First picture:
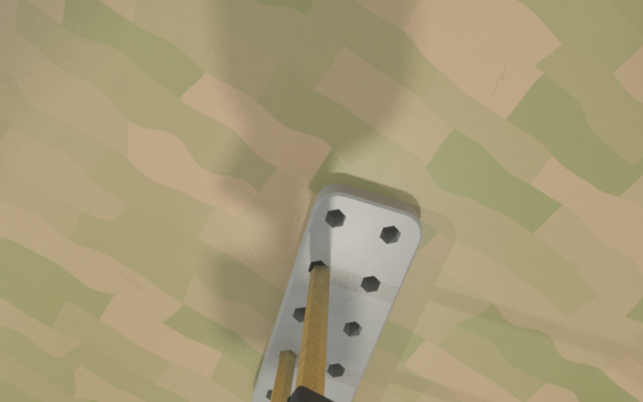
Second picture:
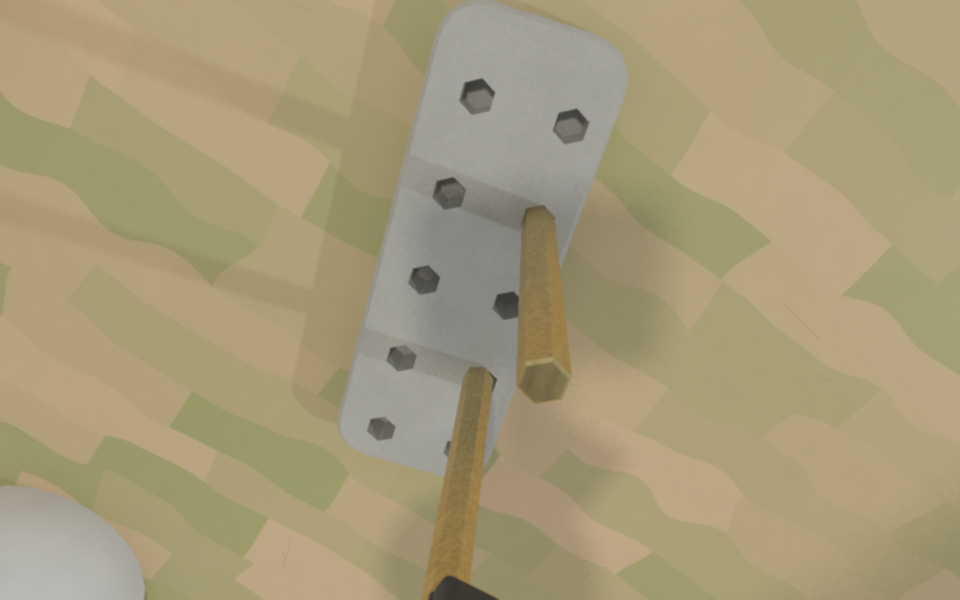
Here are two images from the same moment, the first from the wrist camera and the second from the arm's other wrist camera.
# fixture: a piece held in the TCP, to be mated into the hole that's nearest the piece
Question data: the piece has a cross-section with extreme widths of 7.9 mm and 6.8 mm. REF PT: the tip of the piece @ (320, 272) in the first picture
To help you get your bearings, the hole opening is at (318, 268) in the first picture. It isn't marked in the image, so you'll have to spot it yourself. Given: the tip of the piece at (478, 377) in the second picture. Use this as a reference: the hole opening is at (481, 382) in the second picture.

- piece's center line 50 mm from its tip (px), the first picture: (312, 354)
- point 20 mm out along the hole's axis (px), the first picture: (314, 297)
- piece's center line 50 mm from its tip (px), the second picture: (457, 511)
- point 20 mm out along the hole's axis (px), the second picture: (476, 424)
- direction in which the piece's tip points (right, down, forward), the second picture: [0.08, -0.43, 0.90]
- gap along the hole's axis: 0.3 mm
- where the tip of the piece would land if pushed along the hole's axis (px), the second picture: (478, 376)
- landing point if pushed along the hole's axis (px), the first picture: (320, 272)
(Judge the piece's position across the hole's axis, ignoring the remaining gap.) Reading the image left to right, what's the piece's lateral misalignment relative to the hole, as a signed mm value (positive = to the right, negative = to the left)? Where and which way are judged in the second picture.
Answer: -1.1 mm
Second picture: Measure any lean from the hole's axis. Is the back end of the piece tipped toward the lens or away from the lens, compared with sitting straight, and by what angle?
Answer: Away from the lens, 2°
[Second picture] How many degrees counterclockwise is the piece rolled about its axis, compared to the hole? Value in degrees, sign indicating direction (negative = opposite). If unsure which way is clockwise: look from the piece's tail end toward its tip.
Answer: -14
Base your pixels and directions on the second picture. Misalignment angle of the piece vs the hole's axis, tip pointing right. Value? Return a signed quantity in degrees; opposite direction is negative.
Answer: 1
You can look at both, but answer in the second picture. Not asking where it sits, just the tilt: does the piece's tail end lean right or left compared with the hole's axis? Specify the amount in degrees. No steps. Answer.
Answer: left, 1 degree
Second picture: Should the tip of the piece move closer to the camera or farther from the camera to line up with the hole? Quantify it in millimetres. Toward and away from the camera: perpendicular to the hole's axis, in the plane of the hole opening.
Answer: farther, 1.4 mm
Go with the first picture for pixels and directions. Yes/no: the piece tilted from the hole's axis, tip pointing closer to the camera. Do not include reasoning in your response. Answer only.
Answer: no
